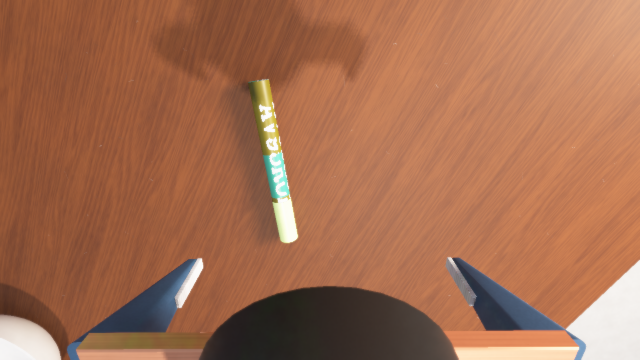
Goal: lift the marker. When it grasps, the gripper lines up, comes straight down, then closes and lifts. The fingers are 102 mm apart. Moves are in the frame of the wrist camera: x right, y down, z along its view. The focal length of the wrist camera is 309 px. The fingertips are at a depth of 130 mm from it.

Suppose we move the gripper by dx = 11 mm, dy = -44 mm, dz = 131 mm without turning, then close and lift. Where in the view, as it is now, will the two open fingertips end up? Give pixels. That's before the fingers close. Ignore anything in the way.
(274, 168) and (395, 168)

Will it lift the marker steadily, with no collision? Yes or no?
No
